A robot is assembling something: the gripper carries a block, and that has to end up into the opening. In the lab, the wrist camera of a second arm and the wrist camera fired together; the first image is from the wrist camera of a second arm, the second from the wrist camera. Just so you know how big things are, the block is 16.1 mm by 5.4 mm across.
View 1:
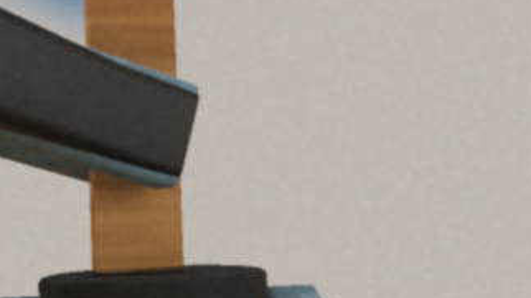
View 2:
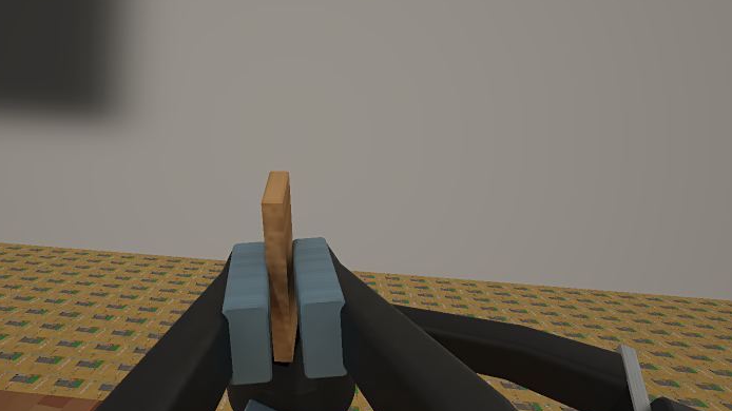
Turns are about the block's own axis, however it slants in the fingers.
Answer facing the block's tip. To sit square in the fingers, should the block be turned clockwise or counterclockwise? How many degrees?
clockwise, 9 degrees

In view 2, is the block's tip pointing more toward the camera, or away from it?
away
